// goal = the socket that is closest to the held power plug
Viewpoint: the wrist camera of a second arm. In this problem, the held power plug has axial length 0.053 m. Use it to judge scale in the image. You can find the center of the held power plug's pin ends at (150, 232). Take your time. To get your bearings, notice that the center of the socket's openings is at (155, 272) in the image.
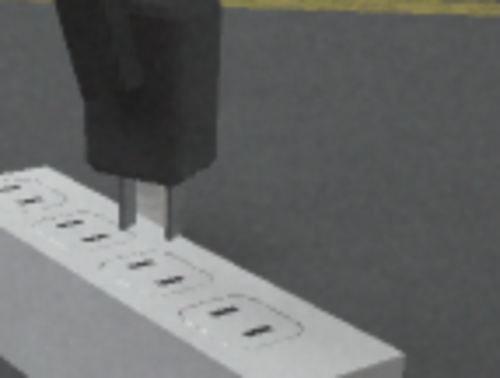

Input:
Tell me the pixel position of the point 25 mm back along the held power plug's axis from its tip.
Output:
(151, 127)
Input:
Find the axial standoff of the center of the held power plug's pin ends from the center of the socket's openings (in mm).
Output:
9.4
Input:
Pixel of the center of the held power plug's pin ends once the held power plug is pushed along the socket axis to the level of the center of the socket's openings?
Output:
(150, 270)
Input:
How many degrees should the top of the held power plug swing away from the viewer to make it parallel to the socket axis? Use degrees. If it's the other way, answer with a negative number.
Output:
1
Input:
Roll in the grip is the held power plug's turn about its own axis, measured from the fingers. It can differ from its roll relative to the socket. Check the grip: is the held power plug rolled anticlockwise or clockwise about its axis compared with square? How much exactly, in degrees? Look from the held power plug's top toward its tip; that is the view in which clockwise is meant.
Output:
Can't tell exactly from this view: probably between 5 deg clockwise and 24 deg anticlockwise. A closer look or another angle would help.
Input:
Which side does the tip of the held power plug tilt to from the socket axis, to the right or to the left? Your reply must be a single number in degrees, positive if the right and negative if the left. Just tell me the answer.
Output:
-1
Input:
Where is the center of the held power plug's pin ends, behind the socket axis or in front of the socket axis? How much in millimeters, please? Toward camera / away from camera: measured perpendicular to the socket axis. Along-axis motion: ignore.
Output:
Can't tell exactly from this view: probably between 1.0 mm in front and 9.0 mm behind. I'd look again from closer, or from another side.
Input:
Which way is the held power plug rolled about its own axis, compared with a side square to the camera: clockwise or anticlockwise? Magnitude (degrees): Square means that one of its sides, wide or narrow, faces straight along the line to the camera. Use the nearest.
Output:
Hard to tell from this view: somewhere between 52 deg clockwise and 23 deg clockwise. A closer look or another angle would help.
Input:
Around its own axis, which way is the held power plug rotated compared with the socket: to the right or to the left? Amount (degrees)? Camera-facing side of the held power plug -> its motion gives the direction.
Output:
Can't tell exactly from this view: probably between 5 deg right and 34 deg right. I'd look again from closer, or from another side.
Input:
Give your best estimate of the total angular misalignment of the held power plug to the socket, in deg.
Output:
1
